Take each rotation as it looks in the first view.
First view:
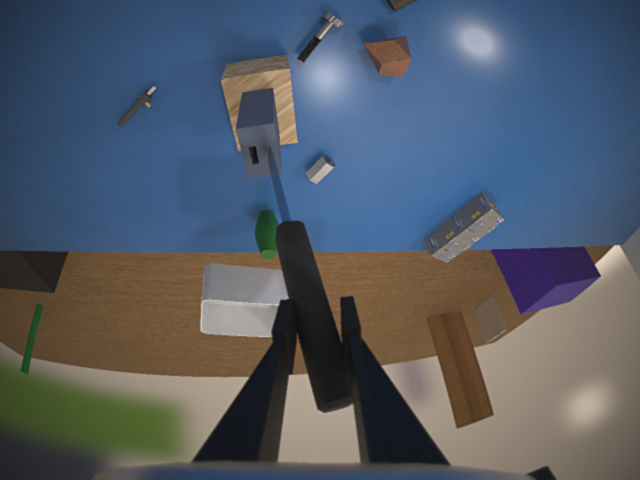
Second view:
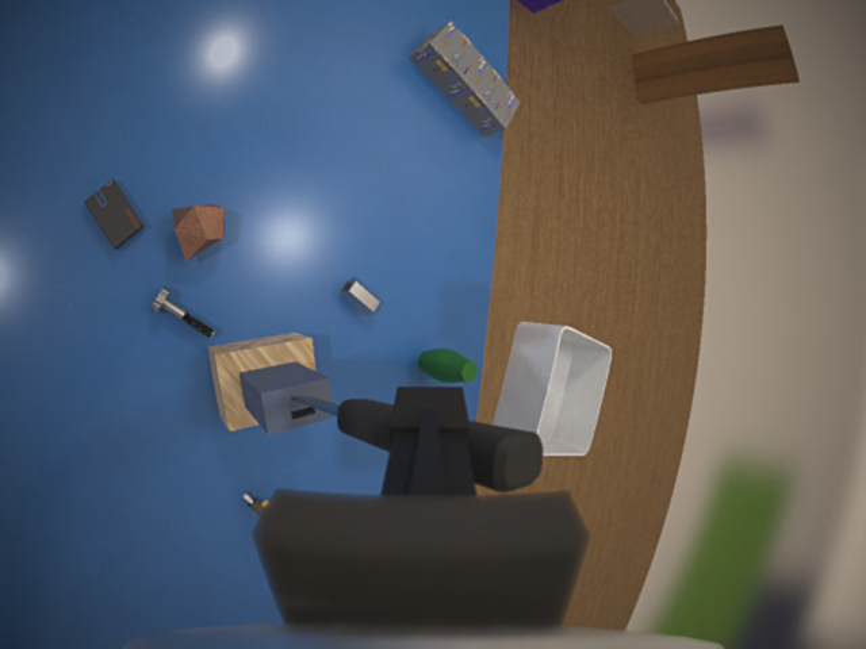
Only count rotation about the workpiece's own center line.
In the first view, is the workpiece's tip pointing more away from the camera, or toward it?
away
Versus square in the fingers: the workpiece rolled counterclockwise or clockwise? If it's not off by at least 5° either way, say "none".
clockwise
